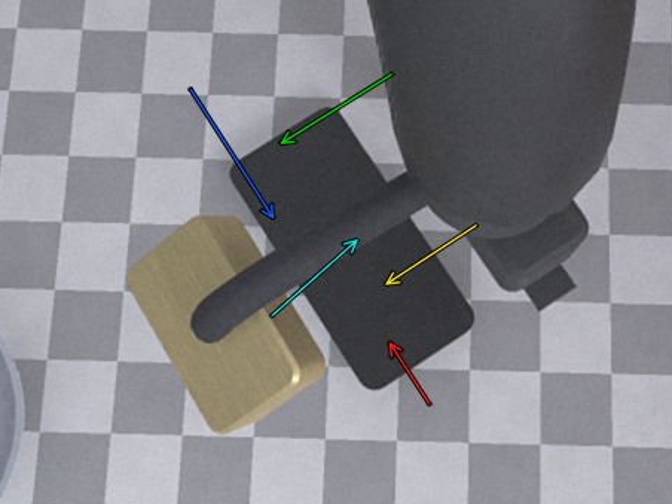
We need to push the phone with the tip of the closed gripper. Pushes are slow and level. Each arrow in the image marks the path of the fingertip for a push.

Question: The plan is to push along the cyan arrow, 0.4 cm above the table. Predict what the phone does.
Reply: It slides along with almost no turn.
